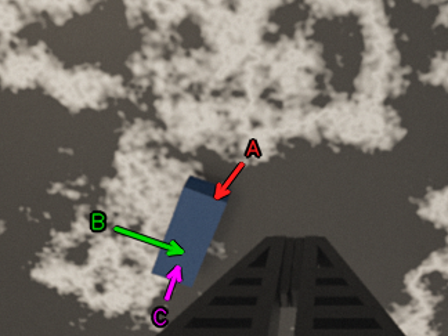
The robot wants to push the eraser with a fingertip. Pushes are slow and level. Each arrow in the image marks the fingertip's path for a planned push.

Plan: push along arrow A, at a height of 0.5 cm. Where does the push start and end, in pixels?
From (241, 164) to (216, 197)

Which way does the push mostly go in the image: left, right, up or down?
down

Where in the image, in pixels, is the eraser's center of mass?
(190, 232)

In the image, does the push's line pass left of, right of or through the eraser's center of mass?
Through it

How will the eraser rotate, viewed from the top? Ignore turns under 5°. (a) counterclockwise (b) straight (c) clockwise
b
